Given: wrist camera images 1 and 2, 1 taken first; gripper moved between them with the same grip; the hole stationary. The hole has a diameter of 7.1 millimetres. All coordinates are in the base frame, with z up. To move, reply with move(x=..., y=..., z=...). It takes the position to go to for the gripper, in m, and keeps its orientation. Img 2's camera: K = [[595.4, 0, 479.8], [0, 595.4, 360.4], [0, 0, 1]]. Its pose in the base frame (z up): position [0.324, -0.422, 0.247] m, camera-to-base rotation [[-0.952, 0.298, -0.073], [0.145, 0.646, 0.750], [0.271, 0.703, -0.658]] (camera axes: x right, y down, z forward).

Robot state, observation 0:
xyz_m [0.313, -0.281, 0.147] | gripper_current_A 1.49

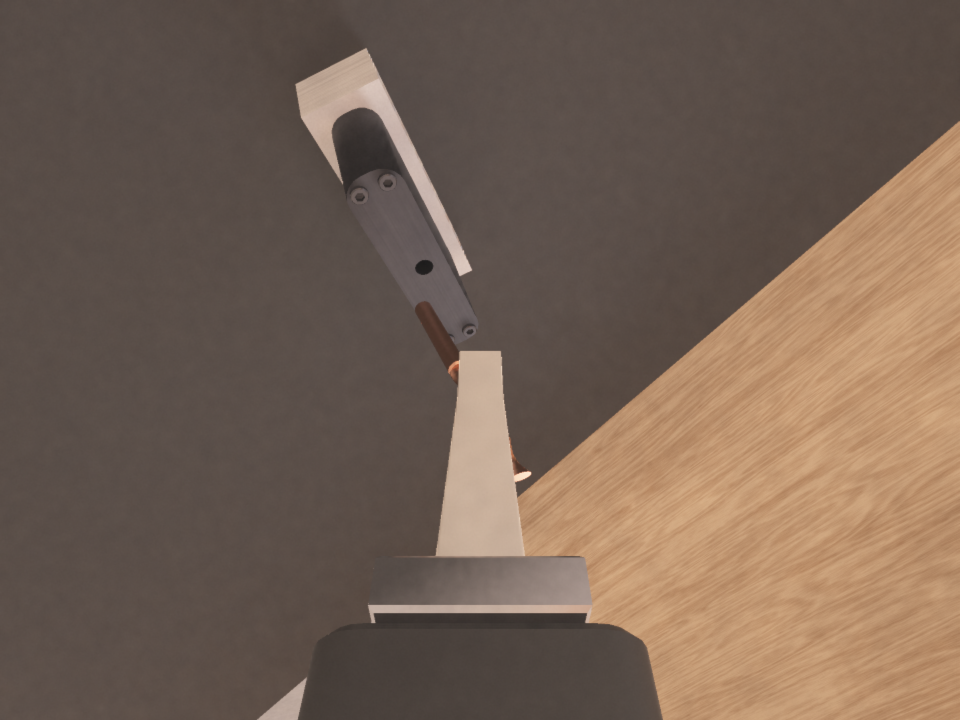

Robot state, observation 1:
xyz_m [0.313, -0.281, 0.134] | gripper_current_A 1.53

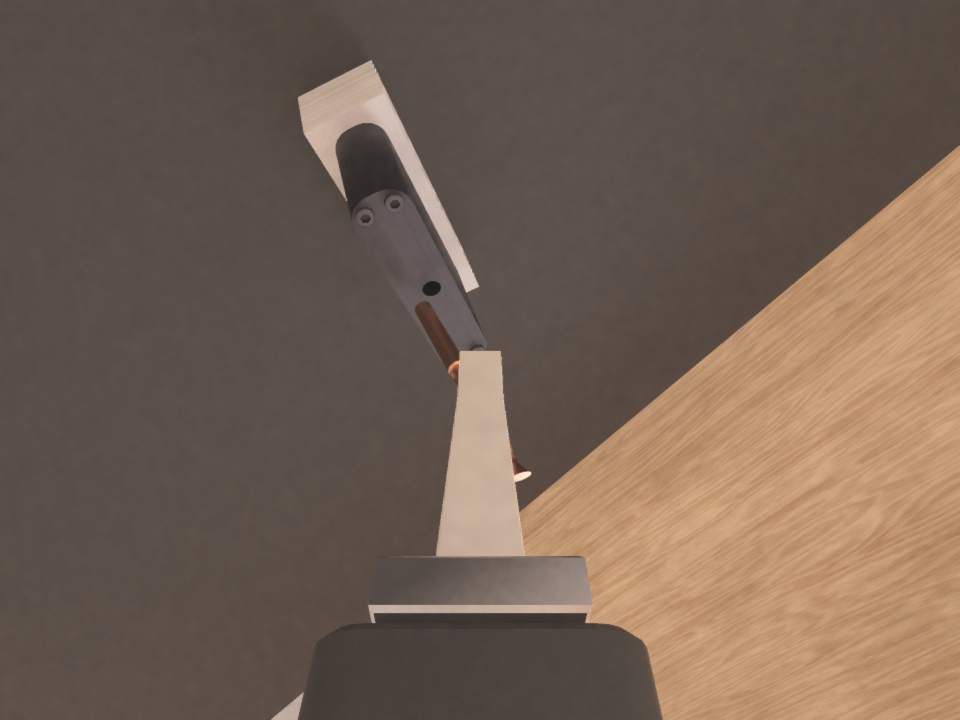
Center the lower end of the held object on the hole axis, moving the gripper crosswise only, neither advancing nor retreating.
move(x=0.308, y=-0.282, z=0.134)

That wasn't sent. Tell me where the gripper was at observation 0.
[0.313, -0.281, 0.147]

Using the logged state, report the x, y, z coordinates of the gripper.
[0.313, -0.281, 0.134]

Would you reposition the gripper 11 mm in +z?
move(x=0.313, y=-0.281, z=0.145)
